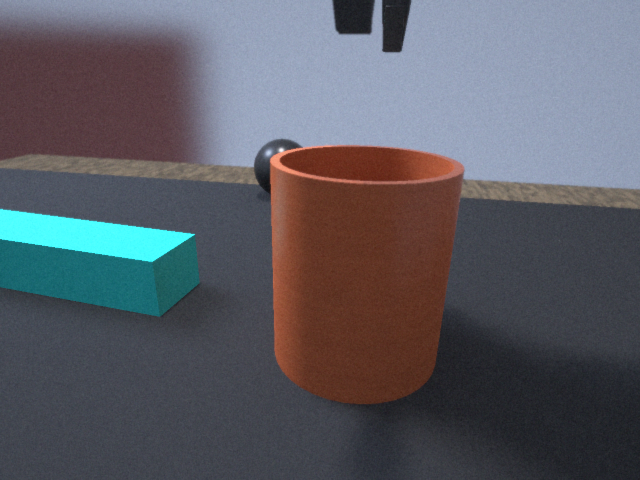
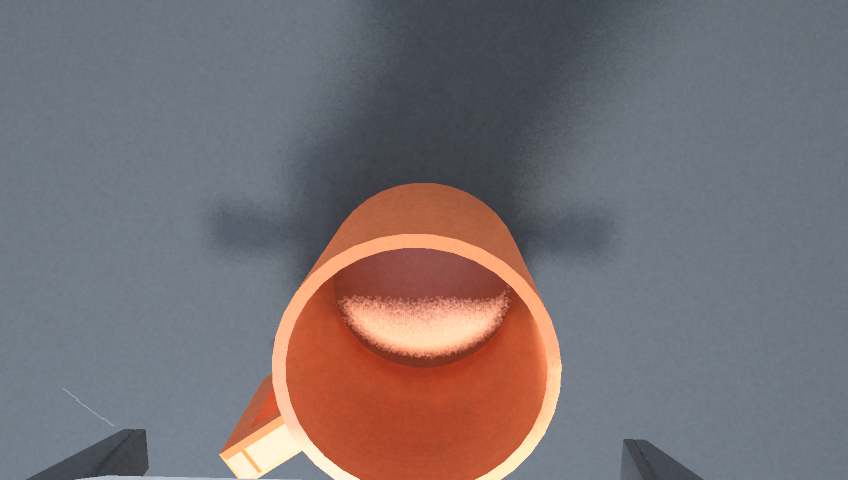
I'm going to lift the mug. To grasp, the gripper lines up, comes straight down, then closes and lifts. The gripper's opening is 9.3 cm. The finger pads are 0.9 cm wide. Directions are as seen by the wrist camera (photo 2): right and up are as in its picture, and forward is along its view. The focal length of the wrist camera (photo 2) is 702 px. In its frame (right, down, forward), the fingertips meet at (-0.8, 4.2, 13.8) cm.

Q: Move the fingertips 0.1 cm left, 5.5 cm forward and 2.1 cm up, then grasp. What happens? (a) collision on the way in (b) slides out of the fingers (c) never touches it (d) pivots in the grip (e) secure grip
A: e

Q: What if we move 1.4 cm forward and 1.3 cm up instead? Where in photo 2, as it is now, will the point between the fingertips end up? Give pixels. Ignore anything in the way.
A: (386, 375)

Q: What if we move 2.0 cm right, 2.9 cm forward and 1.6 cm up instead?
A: (472, 347)
